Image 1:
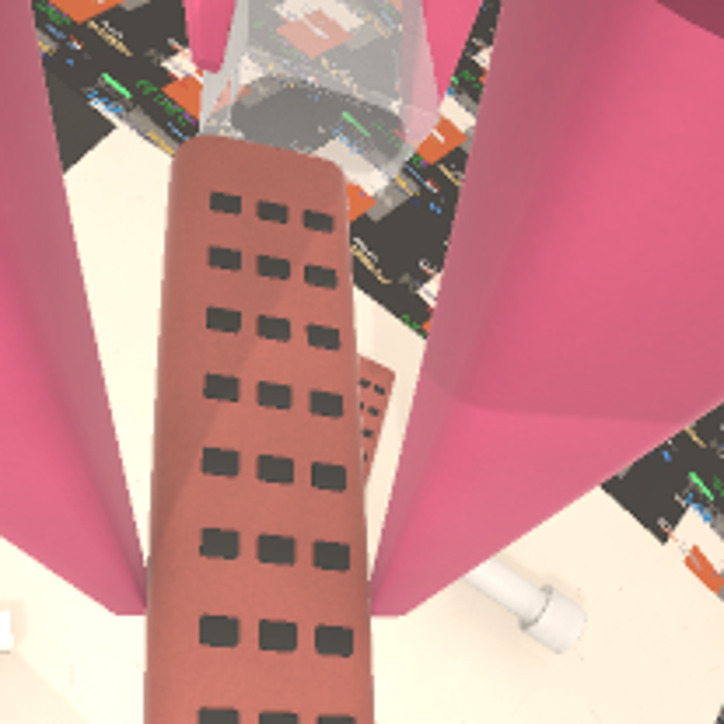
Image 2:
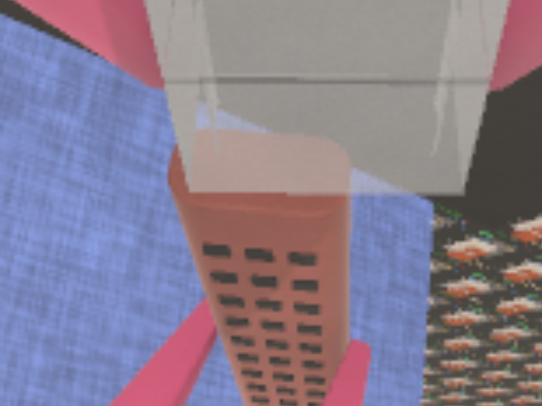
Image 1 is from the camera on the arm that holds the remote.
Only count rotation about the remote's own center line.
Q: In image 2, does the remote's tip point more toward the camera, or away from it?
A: Toward
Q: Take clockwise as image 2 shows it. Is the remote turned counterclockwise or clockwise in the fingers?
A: Counterclockwise
